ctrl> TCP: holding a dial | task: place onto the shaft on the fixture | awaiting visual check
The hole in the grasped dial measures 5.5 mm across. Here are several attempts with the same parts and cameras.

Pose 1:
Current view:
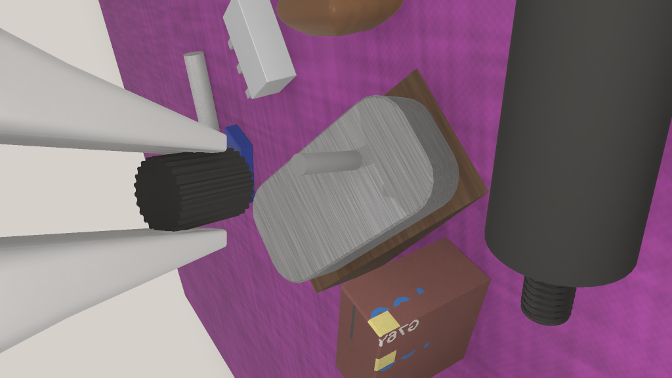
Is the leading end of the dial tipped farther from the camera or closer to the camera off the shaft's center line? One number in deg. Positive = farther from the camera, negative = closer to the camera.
1
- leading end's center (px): (229, 181)
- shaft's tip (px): (298, 164)
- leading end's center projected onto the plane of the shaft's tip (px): (291, 175)

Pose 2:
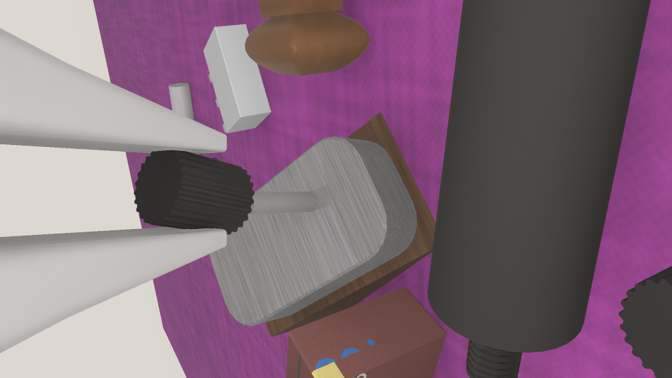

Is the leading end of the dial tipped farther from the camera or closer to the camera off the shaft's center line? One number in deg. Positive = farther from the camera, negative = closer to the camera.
1
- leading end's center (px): (229, 199)
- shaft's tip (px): (246, 203)
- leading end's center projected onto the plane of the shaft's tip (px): (258, 199)

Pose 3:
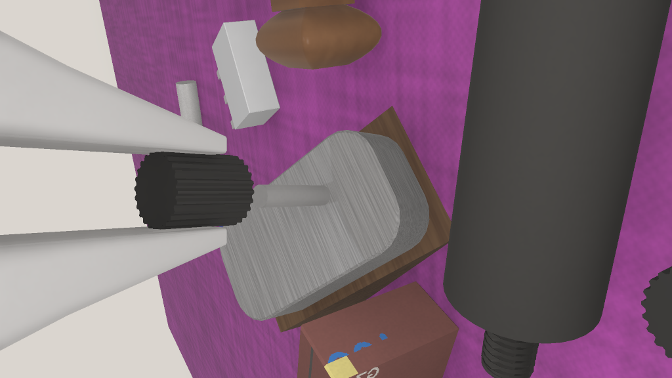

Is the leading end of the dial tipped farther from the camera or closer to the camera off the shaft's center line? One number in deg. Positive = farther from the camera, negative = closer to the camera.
-2
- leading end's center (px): (230, 190)
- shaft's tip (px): (259, 196)
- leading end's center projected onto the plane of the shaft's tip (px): (264, 190)

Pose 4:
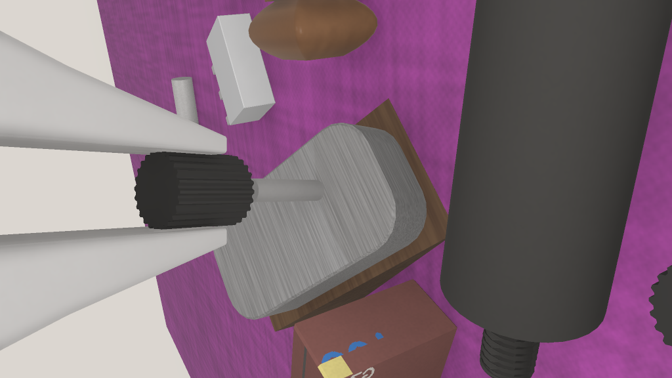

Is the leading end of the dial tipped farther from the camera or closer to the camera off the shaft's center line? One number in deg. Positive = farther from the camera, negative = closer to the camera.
0
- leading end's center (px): (230, 190)
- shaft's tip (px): (250, 190)
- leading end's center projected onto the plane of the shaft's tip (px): (250, 190)

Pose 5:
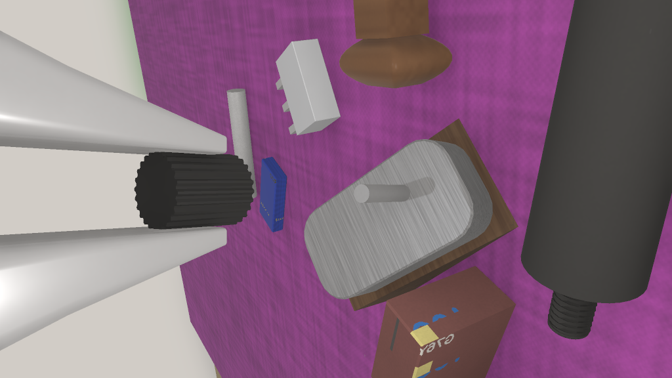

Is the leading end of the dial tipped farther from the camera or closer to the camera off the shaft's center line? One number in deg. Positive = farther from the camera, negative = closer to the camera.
-2
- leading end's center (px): (230, 189)
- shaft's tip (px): (361, 193)
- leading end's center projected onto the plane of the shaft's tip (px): (360, 189)

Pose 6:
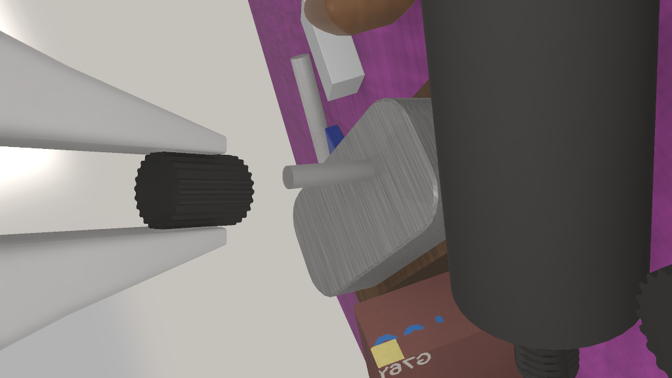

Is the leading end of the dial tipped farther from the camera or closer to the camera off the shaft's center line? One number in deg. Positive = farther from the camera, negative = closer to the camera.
19
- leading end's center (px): (230, 190)
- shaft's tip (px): (287, 177)
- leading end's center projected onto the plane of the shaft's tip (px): (286, 184)

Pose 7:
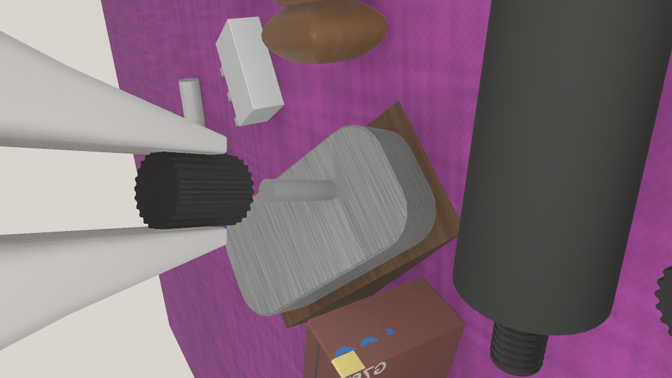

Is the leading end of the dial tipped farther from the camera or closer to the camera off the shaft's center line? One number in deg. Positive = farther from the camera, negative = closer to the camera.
0
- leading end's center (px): (230, 190)
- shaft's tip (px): (266, 190)
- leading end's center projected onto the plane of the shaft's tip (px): (266, 190)

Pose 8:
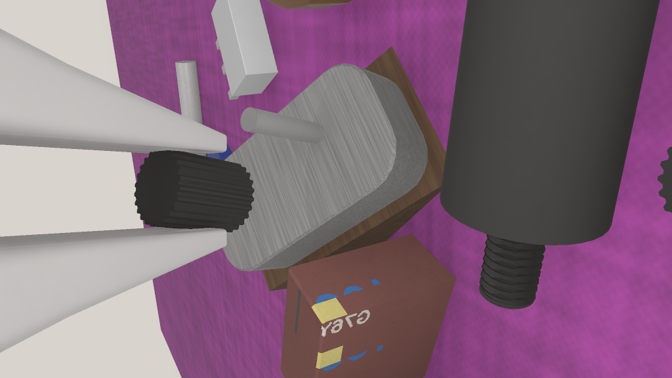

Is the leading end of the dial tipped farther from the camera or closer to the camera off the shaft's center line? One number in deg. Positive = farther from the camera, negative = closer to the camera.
-1
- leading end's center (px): (230, 197)
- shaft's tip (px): (248, 119)
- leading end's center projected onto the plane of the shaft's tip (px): (242, 198)
